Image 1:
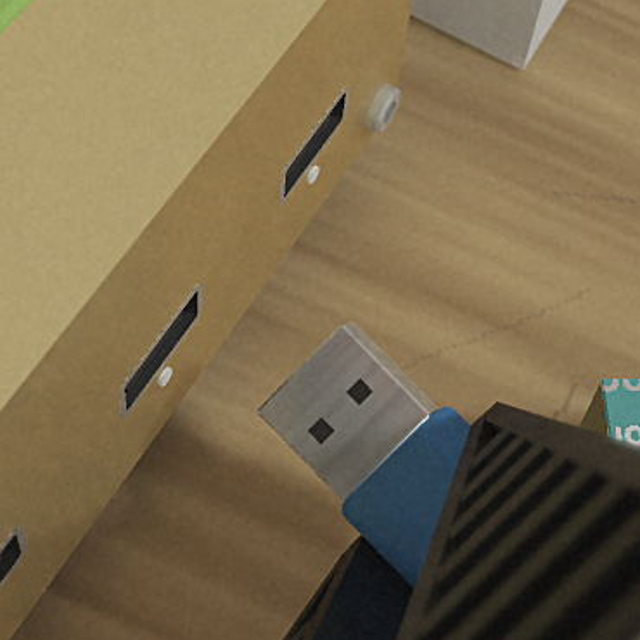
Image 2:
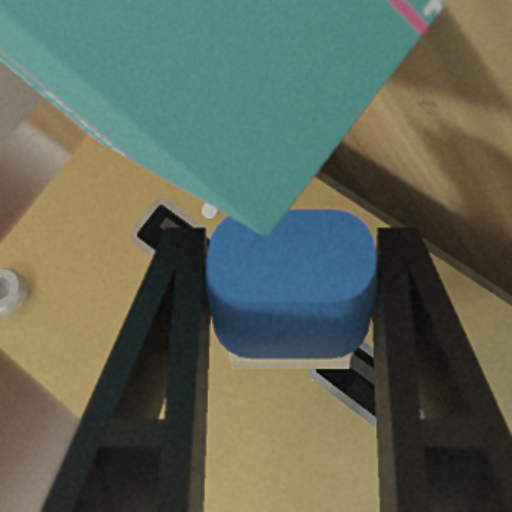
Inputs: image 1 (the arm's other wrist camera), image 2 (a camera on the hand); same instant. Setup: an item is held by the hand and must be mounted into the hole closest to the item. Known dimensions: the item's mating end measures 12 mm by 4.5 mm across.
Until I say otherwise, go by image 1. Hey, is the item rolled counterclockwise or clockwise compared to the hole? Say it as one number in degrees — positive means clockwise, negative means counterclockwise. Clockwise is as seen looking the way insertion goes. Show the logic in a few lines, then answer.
Across its tip, its midline runs from [262, 409] to [348, 321]
Matched to the hole, that would run from [259, 403] to [349, 329]
So it's rolled about 39° counterclockwise
Answer: -39

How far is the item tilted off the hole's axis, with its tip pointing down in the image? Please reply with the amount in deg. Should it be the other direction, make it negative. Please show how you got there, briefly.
Tip at [305, 365]
10 mm back along its center line: [378, 441]
If it were straight, that would be at [397, 414]
The difference has a component of 32.5 px down in the image
At about 10.57 px/mm, that's 32.5 / 10.57 = 3.1 mm
Its rear end leans asin(3.1 / 10) = 18° that way, so its tip points up in the image
Answer: -18

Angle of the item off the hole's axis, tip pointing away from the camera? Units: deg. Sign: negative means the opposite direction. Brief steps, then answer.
If it were straight, the item would be seen about 79° from end-on
It's seen about 81° from end-on
Its rear end leans 81 - 79 = 2° away from the camera, so its tip points towards the camera
Answer: -2
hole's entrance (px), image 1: [162, 349]
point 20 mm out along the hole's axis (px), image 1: [347, 447]
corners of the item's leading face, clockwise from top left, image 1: [341, 322], [354, 320], [270, 406], [254, 411]
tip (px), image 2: [290, 347]
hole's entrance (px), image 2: [370, 383]
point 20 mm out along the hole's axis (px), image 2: [316, 332]
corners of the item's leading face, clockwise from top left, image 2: [231, 326], [349, 326], [350, 369], [231, 369]
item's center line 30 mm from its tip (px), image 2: [292, 254]
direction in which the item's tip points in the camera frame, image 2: [0.00, 0.42, 0.91]
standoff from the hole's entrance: 12.8 mm
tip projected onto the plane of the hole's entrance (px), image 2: [326, 379]
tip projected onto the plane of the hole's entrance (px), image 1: [186, 303]

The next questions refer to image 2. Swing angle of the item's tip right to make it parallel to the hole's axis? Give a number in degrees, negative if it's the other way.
18

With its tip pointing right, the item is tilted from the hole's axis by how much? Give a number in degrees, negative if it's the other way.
-18

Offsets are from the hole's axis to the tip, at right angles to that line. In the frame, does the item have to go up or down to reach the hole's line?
It has to go down in the frame.

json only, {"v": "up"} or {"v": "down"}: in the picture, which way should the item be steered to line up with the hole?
{"v": "down"}

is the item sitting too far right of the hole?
no

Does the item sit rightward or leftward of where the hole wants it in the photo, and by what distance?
Leftward, 4.9 mm
